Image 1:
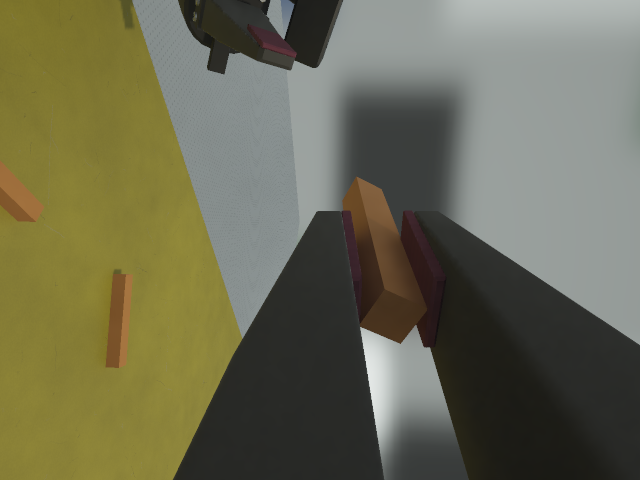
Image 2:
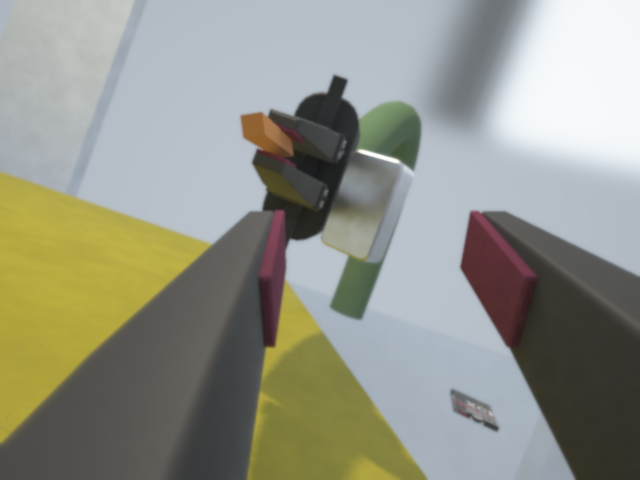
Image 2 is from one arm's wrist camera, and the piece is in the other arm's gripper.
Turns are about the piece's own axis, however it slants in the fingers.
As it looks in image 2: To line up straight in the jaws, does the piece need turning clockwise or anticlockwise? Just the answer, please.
Clockwise

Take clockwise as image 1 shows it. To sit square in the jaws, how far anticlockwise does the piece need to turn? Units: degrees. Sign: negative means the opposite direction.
28

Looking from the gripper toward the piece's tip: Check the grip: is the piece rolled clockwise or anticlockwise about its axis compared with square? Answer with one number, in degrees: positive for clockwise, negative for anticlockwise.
28

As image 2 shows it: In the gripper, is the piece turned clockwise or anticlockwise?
Anticlockwise
